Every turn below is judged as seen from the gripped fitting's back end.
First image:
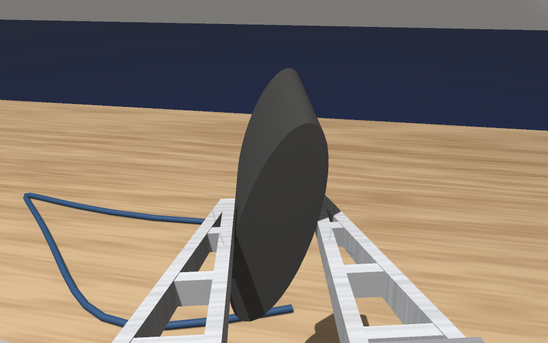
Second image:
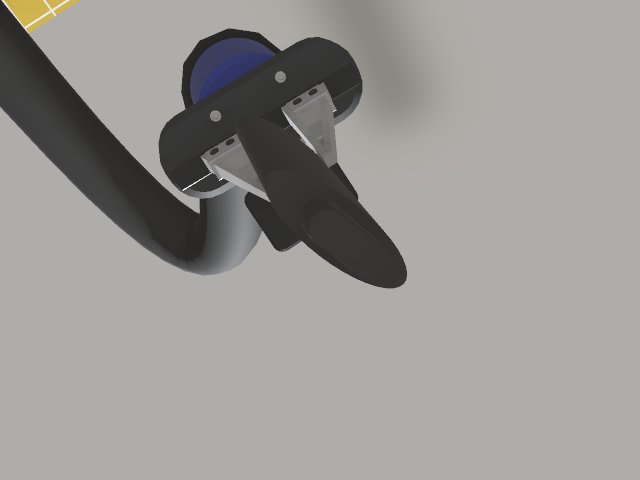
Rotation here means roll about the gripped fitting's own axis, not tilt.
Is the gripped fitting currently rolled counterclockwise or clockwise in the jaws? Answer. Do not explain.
clockwise
